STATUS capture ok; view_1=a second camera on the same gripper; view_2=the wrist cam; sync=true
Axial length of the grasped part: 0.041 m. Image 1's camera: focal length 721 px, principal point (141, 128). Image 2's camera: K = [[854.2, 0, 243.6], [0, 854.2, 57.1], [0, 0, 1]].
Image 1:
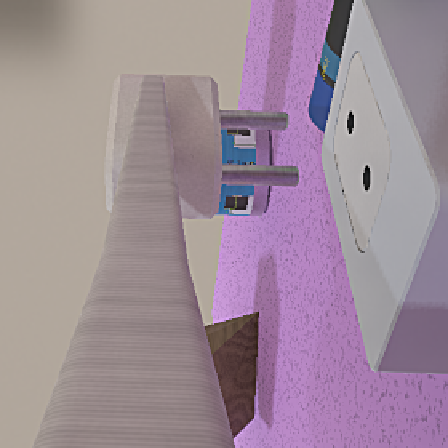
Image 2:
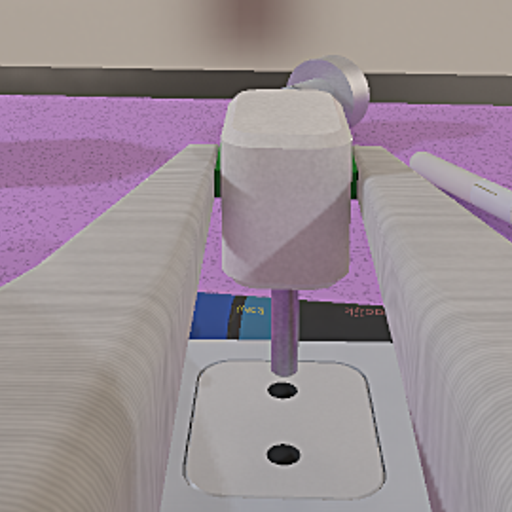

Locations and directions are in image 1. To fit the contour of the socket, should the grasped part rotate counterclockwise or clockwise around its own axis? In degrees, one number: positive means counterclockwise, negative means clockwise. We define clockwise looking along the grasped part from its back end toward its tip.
0

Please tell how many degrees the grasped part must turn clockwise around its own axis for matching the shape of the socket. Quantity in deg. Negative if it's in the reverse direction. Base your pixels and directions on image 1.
0

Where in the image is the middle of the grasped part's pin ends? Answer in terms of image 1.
(292, 147)

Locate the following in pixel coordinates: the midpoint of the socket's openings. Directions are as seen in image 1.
(358, 149)

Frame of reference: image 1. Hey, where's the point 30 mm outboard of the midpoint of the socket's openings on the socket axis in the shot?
(225, 145)

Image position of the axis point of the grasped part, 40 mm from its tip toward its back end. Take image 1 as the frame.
(116, 142)

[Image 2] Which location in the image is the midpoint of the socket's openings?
(283, 420)

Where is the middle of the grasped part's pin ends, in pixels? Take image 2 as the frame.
(283, 342)

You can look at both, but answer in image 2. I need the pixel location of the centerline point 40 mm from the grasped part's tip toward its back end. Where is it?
(285, 117)

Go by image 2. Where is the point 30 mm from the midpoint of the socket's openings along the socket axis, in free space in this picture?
(284, 259)

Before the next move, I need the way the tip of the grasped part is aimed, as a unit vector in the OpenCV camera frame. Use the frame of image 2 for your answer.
[0.00, 0.98, 0.17]

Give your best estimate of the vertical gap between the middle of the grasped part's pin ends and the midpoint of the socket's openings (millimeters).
14.8 mm

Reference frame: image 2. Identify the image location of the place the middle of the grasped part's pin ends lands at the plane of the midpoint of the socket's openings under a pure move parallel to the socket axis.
(282, 420)

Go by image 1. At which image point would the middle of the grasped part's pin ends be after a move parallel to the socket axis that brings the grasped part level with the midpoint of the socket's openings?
(358, 149)

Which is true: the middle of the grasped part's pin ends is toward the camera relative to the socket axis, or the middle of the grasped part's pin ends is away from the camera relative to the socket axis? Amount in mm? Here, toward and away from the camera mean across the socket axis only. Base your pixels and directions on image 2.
0.0 mm
